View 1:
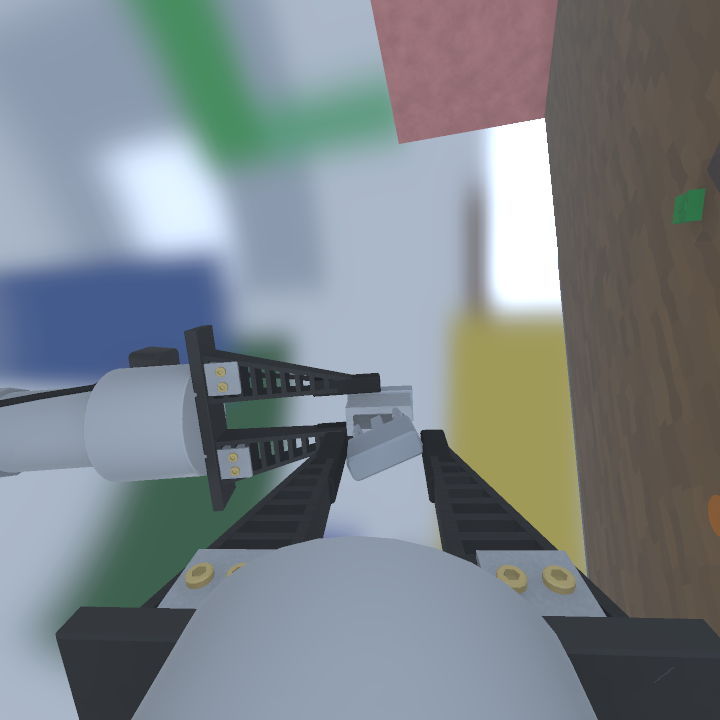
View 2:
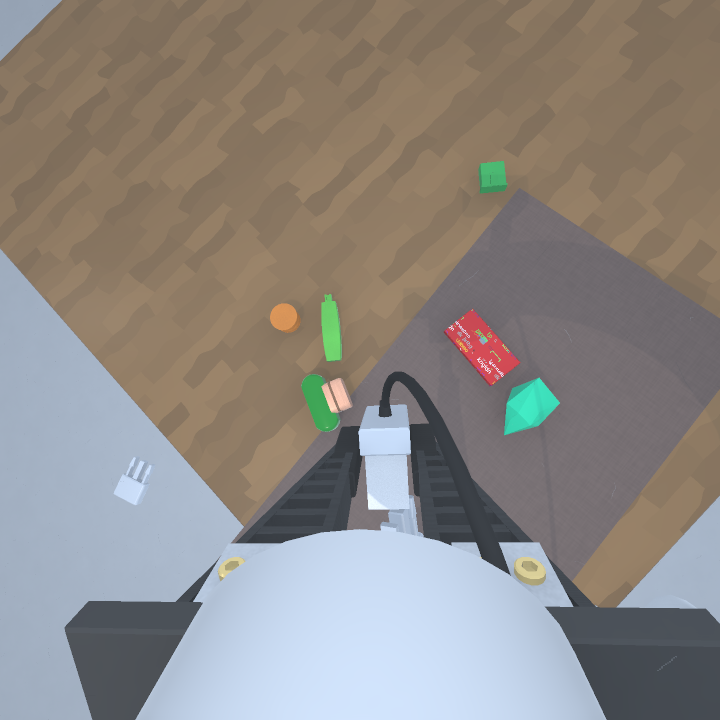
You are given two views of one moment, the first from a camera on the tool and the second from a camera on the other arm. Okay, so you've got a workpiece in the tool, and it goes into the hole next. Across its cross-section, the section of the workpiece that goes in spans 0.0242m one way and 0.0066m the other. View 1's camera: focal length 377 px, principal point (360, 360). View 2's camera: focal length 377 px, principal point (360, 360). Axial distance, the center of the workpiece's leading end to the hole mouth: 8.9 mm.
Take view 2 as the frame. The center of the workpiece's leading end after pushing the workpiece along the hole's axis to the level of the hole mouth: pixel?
(396, 488)
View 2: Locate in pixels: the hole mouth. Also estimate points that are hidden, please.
(389, 488)
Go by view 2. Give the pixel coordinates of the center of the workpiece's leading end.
(397, 509)
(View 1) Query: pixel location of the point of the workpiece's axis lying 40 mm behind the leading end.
(385, 455)
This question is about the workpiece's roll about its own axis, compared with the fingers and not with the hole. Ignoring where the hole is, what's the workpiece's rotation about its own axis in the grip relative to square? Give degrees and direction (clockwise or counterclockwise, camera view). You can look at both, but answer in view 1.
21° counterclockwise
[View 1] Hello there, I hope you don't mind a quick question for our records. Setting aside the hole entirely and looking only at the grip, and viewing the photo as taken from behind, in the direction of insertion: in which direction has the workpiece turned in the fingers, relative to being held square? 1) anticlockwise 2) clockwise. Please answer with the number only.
1
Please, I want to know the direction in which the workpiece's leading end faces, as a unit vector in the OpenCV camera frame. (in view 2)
[-0.15, -0.97, -0.21]
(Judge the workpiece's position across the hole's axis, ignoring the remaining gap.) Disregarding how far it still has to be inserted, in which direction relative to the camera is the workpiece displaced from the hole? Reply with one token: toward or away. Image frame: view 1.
toward
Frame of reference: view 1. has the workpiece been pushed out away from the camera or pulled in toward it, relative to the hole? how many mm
pulled in toward the camera, 2.7 mm
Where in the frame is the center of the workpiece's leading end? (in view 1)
(377, 422)
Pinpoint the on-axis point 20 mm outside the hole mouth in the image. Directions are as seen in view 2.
(392, 535)
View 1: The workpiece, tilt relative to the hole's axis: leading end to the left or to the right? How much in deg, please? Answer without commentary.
Left, 5 deg
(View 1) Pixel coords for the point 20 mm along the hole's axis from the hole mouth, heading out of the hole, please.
(377, 438)
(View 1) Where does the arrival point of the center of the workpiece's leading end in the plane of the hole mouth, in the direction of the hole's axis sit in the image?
(378, 415)
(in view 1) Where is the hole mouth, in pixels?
(378, 421)
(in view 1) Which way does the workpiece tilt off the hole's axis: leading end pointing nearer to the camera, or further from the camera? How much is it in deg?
Further, 5 deg
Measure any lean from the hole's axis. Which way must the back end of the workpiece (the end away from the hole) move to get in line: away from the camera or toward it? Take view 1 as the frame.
Away from the camera
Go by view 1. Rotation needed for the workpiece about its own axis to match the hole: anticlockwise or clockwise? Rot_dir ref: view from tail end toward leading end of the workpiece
Clockwise
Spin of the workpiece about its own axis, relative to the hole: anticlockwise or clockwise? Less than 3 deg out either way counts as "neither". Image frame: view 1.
Anticlockwise
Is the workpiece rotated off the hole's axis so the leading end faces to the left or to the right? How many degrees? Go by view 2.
Left, 5 deg
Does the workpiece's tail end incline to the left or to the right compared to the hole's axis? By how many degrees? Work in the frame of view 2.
Right, 5 deg
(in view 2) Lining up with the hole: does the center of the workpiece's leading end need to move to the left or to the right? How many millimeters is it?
Left, 2.8 mm
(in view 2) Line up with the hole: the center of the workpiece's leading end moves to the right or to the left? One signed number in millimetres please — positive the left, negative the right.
+2.8
